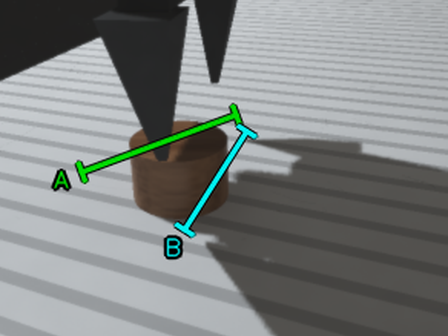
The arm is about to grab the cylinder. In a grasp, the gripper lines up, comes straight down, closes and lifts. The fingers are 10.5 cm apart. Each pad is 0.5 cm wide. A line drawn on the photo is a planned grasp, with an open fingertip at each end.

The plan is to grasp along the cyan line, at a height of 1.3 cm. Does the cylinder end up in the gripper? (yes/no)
no
